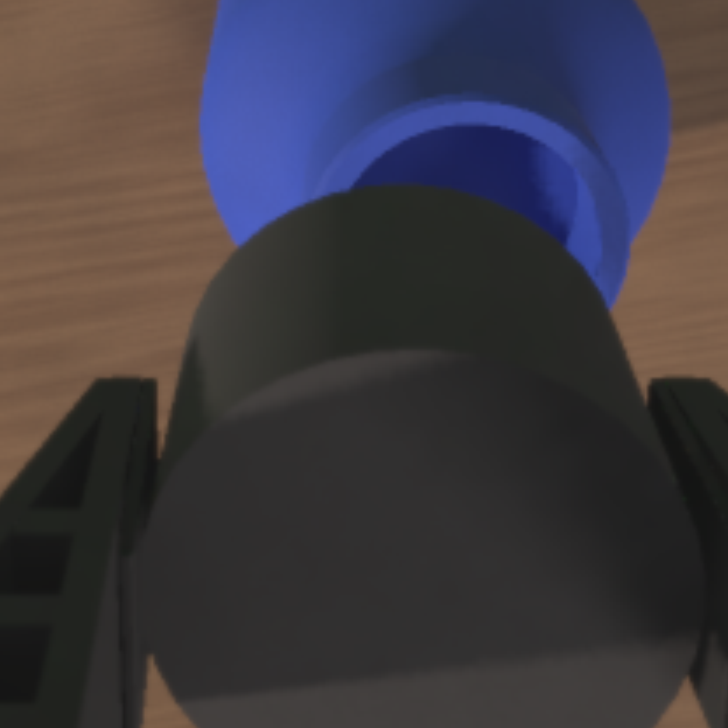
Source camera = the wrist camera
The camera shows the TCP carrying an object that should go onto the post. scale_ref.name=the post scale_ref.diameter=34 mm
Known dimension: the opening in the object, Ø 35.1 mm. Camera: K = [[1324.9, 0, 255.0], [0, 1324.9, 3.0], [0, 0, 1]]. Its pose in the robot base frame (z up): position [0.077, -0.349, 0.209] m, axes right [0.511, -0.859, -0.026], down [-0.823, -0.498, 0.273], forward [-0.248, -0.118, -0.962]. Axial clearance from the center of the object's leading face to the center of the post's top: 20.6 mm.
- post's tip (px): [467, 250]
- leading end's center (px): [400, 384]
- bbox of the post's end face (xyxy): [310, 102, 625, 388]
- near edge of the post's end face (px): [437, 105]
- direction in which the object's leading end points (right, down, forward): [0.06, -0.27, 0.96]
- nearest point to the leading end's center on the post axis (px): [496, 355]
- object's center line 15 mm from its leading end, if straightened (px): [415, 490]
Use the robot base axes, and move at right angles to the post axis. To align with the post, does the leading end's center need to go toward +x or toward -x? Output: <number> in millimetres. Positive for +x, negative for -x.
+6.9
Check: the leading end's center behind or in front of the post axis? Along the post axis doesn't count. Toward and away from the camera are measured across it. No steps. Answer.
behind
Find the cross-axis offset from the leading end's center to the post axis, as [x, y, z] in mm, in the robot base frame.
[6.9, -5.6, 0.0]
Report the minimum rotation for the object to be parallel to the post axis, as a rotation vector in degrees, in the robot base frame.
[2, 1, 0]
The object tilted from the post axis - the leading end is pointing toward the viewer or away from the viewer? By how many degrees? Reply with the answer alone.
1° away
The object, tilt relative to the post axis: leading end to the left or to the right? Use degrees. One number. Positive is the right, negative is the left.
+2
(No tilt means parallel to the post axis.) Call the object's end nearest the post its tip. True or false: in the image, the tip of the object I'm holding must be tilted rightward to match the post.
False
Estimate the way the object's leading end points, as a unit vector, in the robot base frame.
[0.02, -0.03, -1.00]
